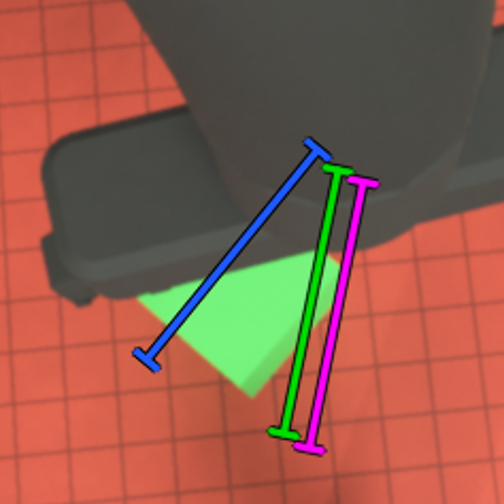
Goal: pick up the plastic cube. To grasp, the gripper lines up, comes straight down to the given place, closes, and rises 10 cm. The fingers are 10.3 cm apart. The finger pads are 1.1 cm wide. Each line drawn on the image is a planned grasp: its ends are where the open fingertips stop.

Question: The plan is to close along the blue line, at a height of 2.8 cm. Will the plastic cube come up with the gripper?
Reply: Yes.
